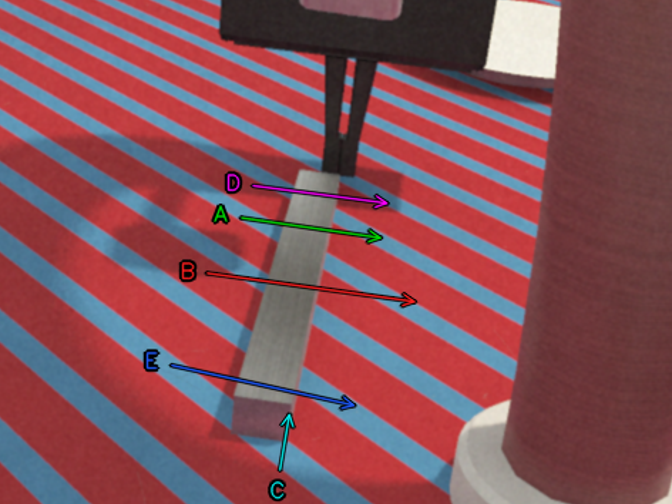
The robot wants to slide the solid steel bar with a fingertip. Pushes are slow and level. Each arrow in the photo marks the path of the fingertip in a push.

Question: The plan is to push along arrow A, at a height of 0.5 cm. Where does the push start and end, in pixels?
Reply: From [241, 217] to [380, 237]

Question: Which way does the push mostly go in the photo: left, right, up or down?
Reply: right

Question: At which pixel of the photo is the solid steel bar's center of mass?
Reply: [294, 282]

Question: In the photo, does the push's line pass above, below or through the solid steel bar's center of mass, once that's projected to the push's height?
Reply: Above it

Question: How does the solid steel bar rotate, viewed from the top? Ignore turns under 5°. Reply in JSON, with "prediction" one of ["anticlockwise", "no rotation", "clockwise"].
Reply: {"prediction": "clockwise"}
